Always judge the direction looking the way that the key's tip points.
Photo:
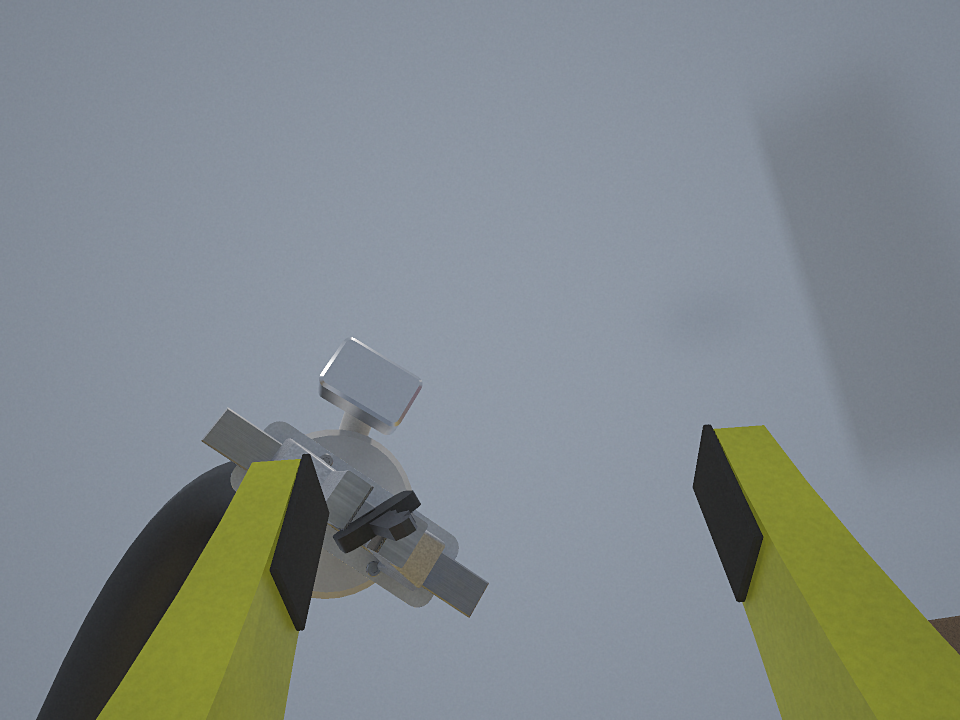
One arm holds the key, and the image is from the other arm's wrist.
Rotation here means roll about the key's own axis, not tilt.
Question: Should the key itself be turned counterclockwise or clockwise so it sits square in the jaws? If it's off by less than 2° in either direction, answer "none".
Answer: clockwise
